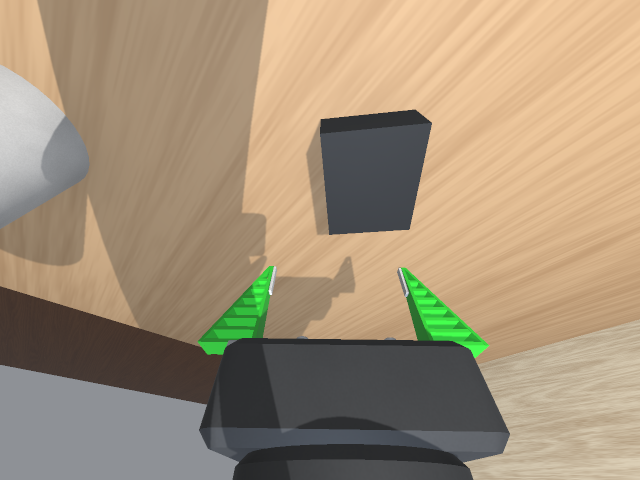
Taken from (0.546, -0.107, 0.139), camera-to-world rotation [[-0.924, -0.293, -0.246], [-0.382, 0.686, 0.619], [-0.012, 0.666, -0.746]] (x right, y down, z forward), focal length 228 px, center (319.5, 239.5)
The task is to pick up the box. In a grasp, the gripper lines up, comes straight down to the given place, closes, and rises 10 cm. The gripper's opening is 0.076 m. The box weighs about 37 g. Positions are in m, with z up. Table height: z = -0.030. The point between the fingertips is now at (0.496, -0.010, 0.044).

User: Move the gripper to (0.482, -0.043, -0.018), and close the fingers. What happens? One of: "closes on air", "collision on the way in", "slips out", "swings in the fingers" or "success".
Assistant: success

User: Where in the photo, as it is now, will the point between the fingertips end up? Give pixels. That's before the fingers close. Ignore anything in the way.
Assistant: (368, 184)

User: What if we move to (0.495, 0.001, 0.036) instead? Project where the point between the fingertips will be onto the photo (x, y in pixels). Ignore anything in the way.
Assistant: (330, 269)

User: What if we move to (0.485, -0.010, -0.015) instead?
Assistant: (346, 217)

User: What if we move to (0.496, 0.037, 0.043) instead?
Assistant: (310, 305)

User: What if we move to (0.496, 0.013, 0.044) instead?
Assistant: (322, 289)

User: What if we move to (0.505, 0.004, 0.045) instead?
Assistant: (315, 278)

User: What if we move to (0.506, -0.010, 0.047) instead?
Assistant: (322, 268)

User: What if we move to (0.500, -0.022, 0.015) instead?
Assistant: (337, 224)

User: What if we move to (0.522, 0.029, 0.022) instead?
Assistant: (284, 268)
